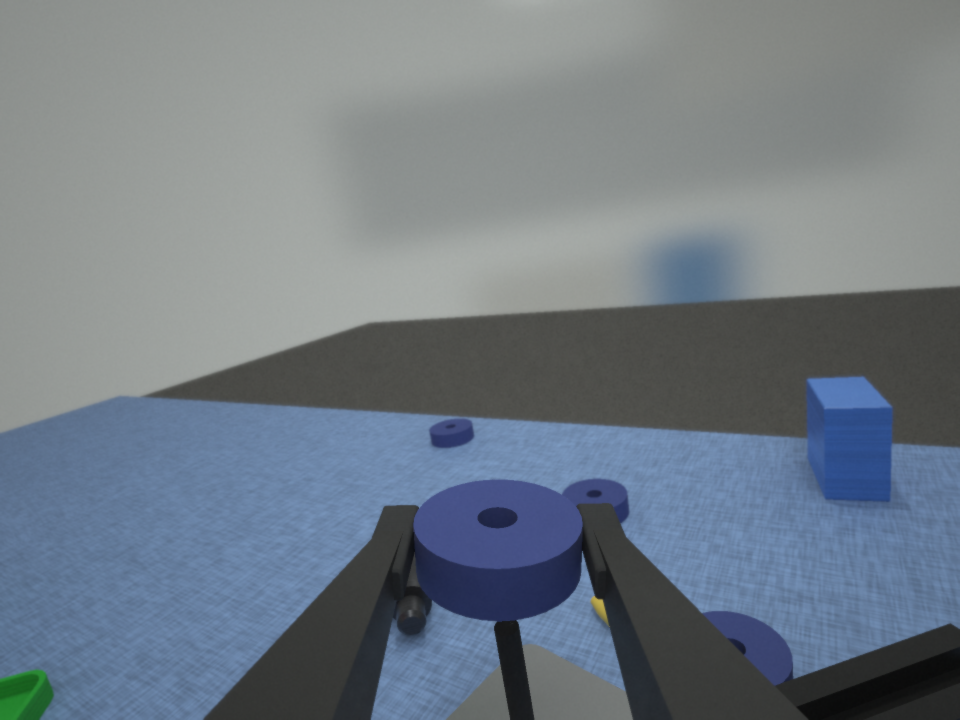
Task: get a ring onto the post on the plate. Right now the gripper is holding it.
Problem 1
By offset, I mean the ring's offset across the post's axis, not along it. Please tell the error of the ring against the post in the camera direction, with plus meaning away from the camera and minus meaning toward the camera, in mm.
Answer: -2.6 mm

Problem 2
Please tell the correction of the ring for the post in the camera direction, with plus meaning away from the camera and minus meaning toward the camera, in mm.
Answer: +2.6 mm

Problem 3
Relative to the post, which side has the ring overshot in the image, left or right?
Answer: Right

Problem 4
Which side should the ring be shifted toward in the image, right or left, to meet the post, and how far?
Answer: Left, 0.6 mm

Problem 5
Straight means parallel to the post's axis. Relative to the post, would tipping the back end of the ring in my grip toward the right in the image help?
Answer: No

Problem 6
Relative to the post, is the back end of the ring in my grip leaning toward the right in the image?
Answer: Yes
